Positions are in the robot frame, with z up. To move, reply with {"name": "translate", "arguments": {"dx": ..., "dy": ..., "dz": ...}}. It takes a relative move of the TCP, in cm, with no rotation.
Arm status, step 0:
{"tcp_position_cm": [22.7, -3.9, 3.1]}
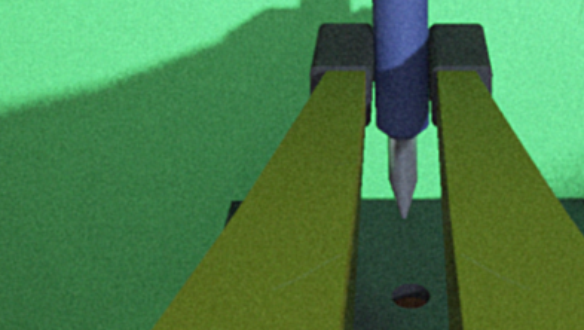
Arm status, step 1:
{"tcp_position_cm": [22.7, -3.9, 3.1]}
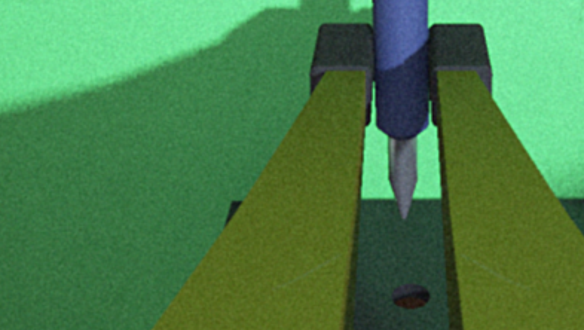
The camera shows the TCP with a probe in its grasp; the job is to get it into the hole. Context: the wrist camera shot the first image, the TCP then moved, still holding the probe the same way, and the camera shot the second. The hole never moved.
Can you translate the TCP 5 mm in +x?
{"name": "translate", "arguments": {"dx": 0.5, "dy": 0.0, "dz": 0.0}}
